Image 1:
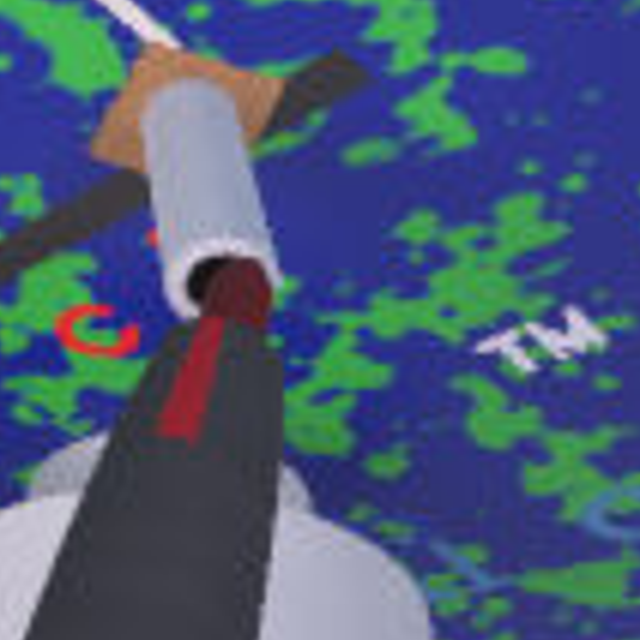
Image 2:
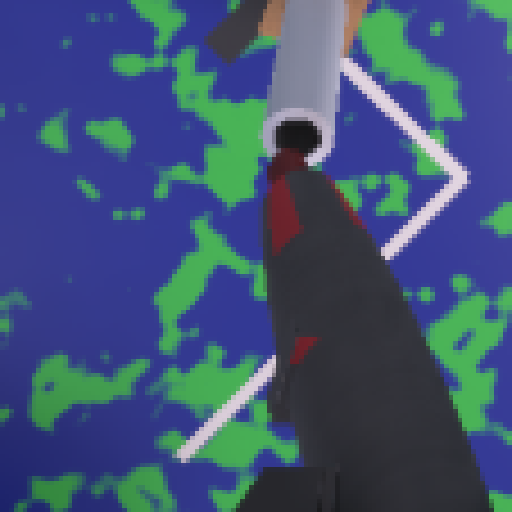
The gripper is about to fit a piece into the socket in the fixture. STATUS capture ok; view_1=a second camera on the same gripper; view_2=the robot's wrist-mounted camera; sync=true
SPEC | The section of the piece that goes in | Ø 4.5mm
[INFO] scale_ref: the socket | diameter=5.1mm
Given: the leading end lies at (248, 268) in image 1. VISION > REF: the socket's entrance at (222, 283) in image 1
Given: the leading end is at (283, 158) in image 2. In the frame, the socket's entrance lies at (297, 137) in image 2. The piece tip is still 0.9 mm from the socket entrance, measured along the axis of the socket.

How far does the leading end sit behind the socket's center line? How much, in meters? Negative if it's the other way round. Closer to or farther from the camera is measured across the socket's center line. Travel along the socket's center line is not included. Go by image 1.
-0.0016
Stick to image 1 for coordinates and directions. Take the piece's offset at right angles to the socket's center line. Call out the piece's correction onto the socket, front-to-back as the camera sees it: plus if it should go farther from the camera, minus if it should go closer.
+1.6 mm
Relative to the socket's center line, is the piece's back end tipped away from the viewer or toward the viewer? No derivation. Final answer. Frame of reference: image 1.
Away
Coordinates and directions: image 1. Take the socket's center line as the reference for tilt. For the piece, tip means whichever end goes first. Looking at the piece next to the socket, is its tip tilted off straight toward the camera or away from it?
Its tip is tilted off toward the camera.
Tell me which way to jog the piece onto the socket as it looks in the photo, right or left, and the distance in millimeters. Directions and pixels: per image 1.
Left, 1.9 millimeters
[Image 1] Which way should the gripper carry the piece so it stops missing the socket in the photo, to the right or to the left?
It should carry it to the left.
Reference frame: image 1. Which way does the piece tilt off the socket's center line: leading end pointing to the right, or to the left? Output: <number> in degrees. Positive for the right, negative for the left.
21
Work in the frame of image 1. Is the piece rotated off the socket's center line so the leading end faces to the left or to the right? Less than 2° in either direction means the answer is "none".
Right
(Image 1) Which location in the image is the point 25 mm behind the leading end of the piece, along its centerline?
(157, 586)
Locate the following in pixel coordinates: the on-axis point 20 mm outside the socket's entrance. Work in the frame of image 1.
(267, 498)
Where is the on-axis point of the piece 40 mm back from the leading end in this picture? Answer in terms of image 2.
(391, 467)
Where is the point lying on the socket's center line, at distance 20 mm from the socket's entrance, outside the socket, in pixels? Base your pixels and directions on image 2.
(273, 302)
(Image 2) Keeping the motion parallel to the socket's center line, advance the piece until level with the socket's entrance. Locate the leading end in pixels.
(284, 152)
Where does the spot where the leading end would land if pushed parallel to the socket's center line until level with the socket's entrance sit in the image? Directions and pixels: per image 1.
(246, 260)
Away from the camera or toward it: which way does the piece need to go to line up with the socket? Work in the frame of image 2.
toward
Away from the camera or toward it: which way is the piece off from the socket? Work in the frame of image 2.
away
